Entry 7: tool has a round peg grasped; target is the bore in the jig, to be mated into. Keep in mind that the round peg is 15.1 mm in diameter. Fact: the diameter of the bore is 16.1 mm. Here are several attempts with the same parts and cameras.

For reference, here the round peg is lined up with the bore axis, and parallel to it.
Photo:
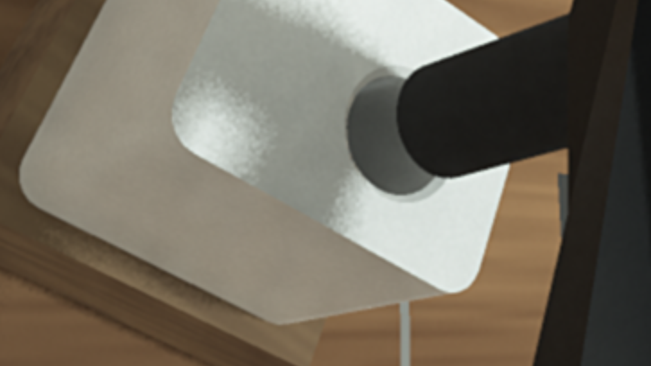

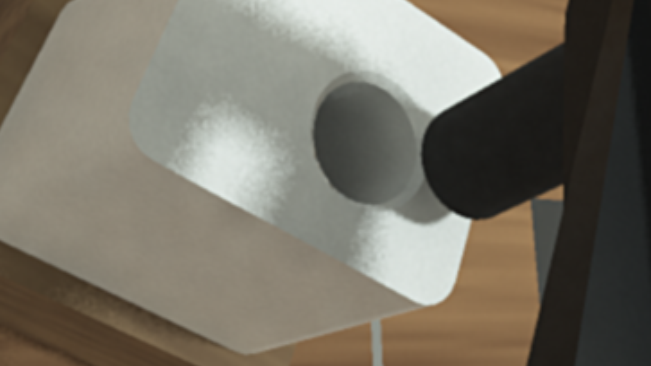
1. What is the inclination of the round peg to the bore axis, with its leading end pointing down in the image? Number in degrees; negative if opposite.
5
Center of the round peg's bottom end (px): (470, 162)
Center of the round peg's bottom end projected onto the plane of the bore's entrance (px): (436, 174)

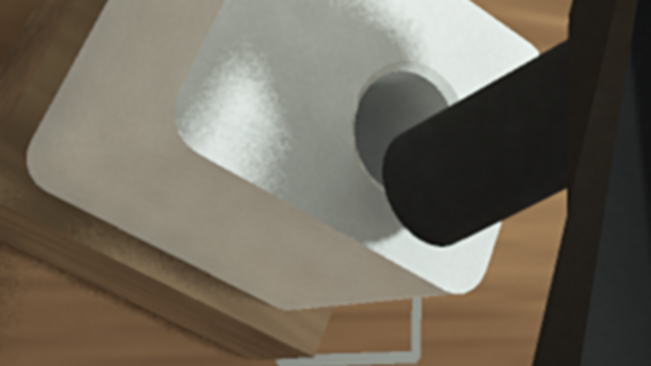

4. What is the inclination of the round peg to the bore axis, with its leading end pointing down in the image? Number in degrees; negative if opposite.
13
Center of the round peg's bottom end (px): (429, 187)
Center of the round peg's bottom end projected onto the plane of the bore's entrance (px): (390, 195)

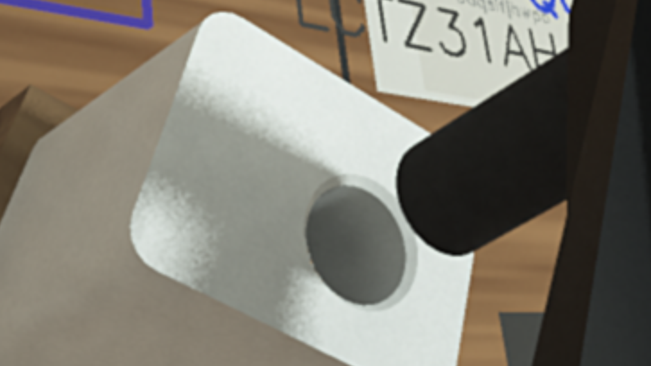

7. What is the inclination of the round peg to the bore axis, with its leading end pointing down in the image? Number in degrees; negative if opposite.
2
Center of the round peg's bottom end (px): (444, 197)
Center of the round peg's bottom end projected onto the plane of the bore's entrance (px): (362, 241)
